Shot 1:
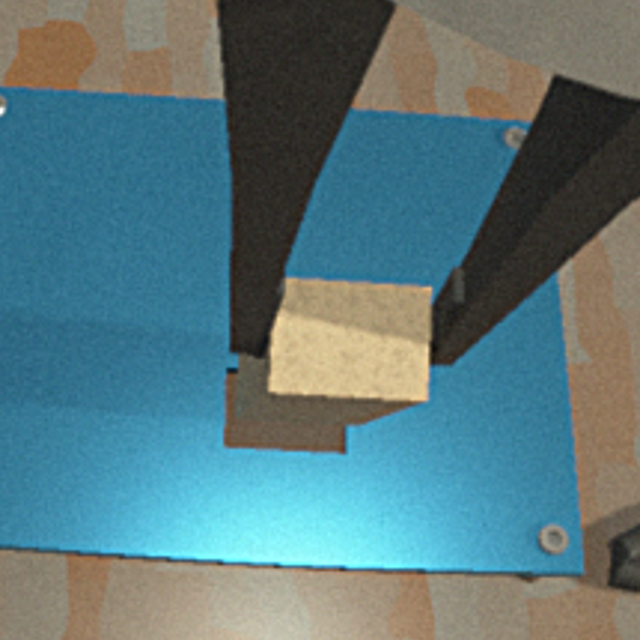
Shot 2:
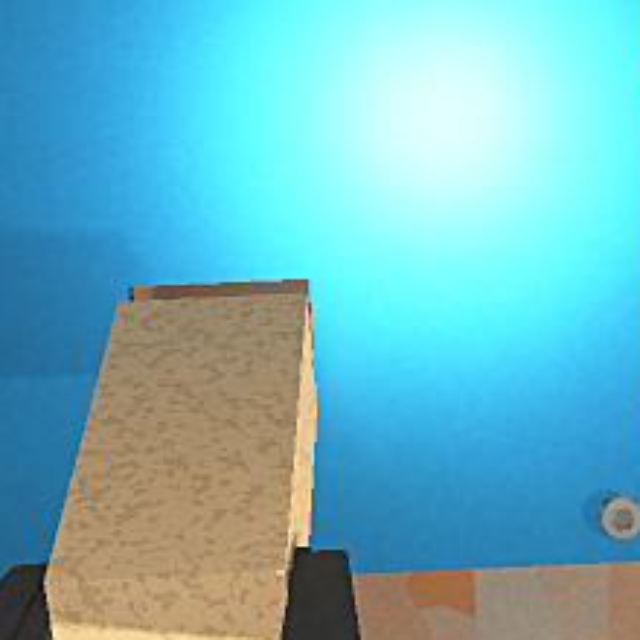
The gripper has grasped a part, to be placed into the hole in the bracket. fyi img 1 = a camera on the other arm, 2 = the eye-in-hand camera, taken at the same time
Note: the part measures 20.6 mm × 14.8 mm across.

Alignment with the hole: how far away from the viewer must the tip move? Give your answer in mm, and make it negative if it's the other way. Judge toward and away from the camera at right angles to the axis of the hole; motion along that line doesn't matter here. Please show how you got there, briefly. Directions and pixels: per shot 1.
Tip at (299, 377), hole at (285, 410)
Gap along the axis ≈ 11.8 mm
Pushed straight in, it lands at (290, 409)
Its miss has a component of 2.6 px away from the viewer
Scale that way ≈ 5.25 px/mm
Offset = 2.6 / 5.25 = 0.5 mm
Final answer: -0.5
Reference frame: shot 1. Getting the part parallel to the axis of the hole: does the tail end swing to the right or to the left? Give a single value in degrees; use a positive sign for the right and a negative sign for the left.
-5
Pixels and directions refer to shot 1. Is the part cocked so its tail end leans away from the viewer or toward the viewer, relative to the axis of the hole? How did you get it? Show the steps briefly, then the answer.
Tip at (299, 377)
50 mm back along its center line: (347, 341)
If it were straight, that would be at (346, 208)
The difference has a component of 113.9 px toward the viewer
At about 6.4 px/mm, that's 113.9 / 6.4 = 17.8 mm
Its tail end leans asin(17.8 / 50) = 21° that way, so its tip points away from the viewer
Final answer: Toward
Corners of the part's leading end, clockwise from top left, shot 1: (239, 329), (363, 336), (359, 426), (234, 419)
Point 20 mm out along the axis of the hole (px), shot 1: (300, 355)
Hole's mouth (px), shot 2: (222, 347)
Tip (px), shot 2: (219, 356)
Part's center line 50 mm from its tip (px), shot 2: (176, 627)
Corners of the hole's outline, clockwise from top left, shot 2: (129, 287), (309, 278), (316, 407), (137, 415)
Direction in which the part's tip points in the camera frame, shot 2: [-0.02, -0.46, 0.89]
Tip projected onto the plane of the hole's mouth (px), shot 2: (230, 344)
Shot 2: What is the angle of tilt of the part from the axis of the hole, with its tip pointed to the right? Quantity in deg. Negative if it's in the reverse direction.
-1
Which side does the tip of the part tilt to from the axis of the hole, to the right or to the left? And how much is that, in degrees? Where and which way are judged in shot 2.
Left, 1 degree
